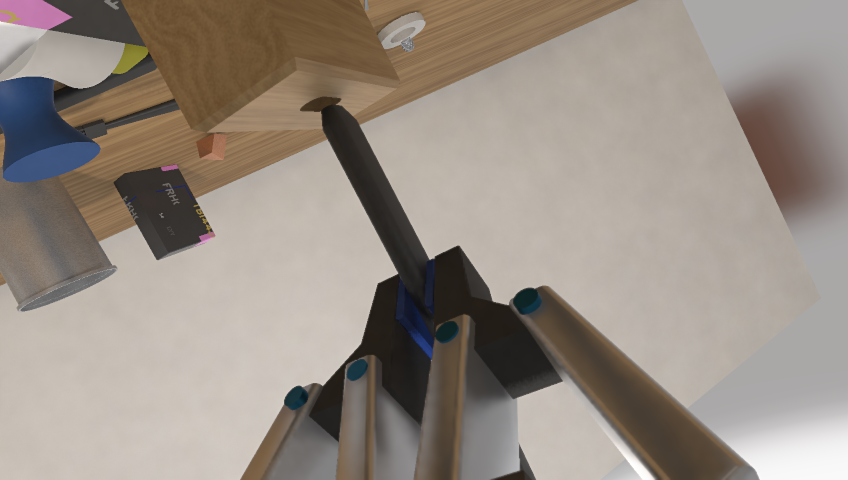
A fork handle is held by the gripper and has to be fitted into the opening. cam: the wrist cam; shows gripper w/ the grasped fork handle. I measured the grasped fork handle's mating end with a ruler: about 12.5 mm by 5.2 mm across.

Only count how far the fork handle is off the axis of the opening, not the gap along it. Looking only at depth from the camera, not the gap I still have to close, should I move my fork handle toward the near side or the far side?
Toward the near side.
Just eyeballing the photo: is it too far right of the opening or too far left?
It's too far right.
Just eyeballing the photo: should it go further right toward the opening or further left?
It should go further left.
